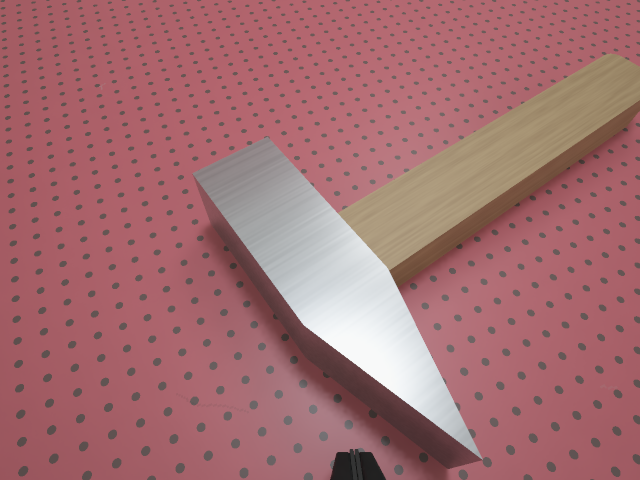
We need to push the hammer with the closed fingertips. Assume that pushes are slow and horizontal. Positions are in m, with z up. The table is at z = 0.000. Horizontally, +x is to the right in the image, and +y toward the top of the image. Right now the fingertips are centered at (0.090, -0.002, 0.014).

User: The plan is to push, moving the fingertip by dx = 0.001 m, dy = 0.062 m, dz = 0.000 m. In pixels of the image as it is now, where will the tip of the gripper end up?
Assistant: (347, 254)

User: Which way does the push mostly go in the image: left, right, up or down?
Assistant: up

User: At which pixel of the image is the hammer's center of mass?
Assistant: (329, 260)

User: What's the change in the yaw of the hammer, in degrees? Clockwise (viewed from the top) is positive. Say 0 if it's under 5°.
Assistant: -25

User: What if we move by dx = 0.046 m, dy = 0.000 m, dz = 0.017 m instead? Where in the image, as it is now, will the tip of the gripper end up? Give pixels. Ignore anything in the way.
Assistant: (568, 459)
